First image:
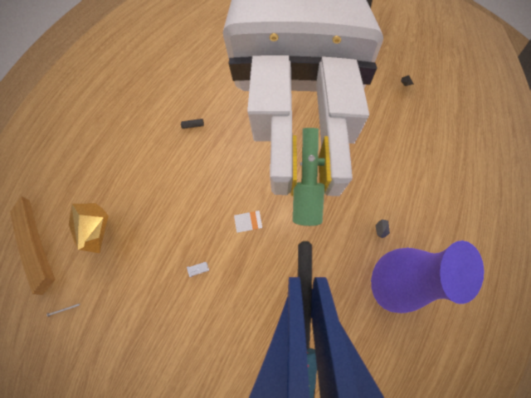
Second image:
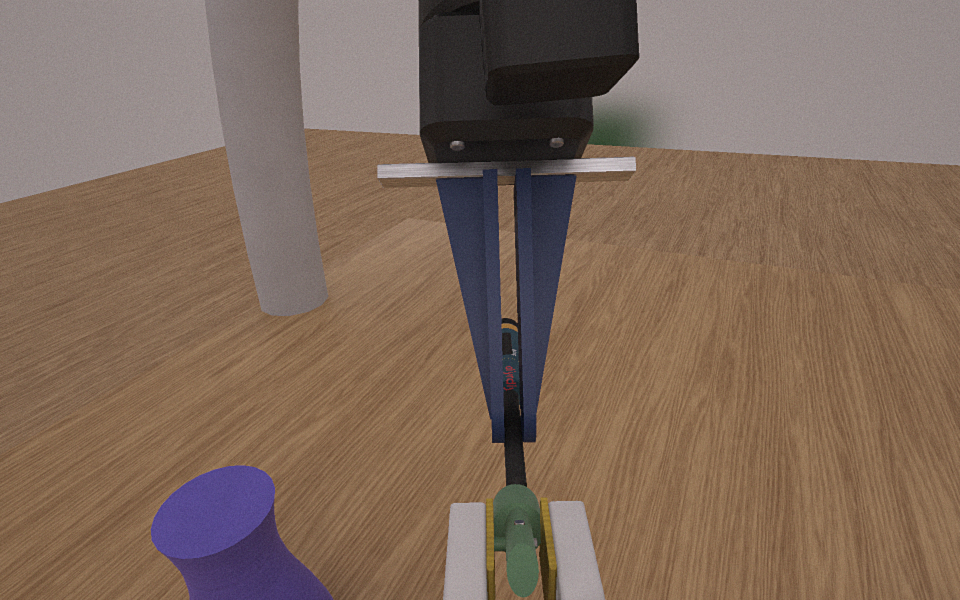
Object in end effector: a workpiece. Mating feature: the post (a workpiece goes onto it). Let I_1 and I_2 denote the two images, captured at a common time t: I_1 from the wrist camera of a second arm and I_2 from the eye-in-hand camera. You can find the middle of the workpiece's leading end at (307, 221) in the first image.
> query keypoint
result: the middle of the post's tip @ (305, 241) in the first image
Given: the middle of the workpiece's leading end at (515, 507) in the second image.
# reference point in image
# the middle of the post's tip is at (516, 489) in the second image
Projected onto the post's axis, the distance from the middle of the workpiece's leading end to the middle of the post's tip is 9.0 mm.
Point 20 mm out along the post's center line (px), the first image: (305, 200)
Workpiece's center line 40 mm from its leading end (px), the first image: (310, 134)
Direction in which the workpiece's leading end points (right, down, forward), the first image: [-0.01, 0.98, 0.19]
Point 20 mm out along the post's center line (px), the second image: (520, 541)
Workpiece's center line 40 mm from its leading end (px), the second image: (522, 565)
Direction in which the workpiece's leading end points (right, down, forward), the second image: [0.03, 0.06, 1.00]
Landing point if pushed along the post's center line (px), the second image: (514, 485)
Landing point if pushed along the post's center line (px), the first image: (307, 240)
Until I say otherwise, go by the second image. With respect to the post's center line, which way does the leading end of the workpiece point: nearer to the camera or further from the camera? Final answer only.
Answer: Further
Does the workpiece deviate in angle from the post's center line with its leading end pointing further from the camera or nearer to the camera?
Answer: Further
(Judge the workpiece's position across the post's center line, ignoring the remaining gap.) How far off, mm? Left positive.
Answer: 0.7 mm
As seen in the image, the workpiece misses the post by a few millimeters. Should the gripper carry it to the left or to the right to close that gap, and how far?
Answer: To the right, 0.7 mm
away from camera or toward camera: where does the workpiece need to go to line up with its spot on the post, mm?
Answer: away from camera, 1.8 mm
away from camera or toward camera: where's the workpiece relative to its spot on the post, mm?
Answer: toward camera, 1.8 mm
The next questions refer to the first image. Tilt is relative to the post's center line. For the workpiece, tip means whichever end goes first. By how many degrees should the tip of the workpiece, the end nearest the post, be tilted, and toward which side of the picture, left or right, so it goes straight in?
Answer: 3° to the right
